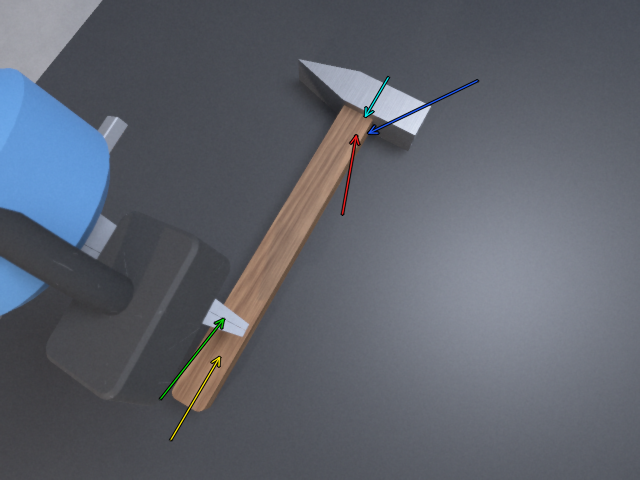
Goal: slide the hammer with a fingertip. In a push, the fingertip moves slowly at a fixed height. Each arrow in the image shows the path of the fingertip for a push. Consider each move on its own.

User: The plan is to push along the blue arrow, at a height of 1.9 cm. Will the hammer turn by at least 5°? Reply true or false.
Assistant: true

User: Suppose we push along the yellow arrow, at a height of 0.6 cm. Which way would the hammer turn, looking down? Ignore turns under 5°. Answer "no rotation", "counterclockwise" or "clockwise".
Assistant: no rotation

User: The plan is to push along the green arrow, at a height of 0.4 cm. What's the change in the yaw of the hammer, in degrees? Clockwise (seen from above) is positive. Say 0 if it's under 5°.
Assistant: 0
